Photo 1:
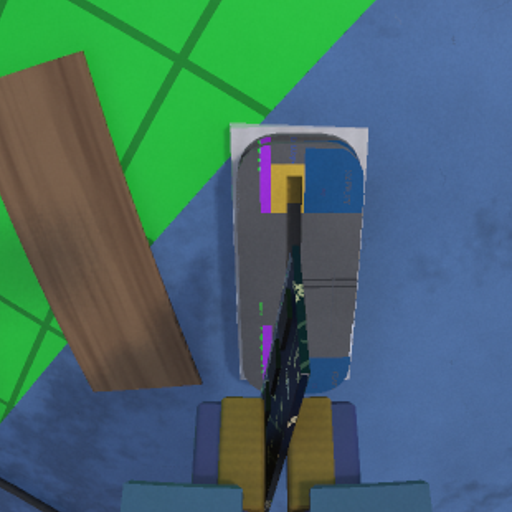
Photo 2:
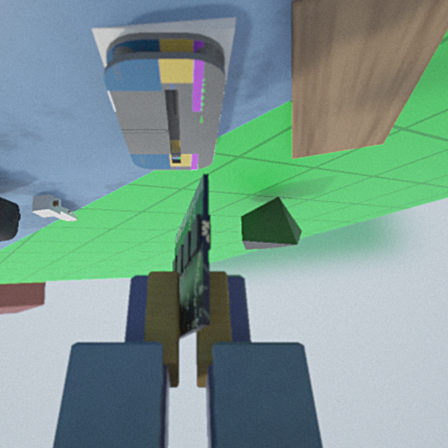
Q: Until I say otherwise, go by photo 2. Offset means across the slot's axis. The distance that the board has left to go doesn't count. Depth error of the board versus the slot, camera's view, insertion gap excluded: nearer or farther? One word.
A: nearer
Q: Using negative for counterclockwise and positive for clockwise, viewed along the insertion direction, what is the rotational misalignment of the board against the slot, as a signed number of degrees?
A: +9°
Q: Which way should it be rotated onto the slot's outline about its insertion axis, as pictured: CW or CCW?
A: CCW
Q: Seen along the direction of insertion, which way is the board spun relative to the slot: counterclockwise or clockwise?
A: It's spun clockwise.
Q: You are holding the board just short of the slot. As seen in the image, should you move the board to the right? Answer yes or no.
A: No
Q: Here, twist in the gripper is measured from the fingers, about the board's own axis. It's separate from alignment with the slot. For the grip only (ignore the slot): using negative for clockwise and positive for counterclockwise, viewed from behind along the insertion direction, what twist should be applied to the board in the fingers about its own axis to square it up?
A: 9°
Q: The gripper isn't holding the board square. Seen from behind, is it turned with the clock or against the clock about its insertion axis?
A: It's turned with the clock.
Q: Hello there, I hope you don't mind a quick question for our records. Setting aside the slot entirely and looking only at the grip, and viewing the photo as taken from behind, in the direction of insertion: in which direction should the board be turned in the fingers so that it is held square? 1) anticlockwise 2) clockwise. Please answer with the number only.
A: 1
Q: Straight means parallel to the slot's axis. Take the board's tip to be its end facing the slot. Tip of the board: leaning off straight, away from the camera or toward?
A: Away
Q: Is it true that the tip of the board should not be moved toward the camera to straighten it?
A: No
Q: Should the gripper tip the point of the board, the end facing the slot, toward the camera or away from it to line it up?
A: Toward the camera
